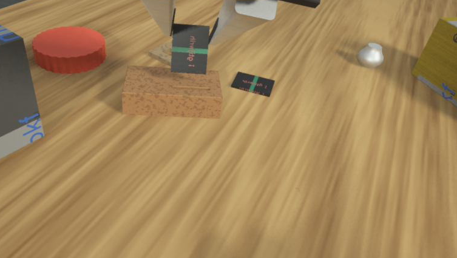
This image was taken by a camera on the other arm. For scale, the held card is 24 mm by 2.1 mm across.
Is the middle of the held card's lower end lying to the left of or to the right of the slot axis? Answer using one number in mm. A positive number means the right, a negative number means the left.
-3.4
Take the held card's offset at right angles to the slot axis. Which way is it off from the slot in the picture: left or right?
Left
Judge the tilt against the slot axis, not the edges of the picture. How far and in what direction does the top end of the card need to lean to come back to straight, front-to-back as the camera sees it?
21° toward the camera
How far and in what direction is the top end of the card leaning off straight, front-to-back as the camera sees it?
21° away from the camera
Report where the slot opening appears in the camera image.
[191, 88]
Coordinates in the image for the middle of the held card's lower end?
[188, 73]
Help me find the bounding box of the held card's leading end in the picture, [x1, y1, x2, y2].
[170, 71, 206, 74]
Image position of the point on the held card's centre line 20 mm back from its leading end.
[190, 43]
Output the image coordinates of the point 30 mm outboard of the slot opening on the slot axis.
[195, 49]
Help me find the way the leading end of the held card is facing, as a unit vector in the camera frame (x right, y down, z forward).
[-0.07, 0.95, 0.30]
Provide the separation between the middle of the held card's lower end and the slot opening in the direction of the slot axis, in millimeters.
11.2
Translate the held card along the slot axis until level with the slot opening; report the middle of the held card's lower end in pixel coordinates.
[187, 86]
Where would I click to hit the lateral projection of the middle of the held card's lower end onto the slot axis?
[193, 74]
